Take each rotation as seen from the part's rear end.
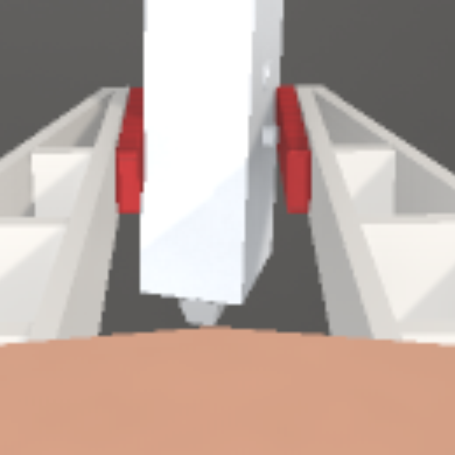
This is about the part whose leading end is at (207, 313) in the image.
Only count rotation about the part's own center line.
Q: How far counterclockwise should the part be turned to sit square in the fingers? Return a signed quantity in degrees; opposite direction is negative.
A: 14
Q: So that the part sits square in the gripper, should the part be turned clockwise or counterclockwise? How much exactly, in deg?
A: counterclockwise, 14°
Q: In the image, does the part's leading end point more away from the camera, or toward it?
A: away
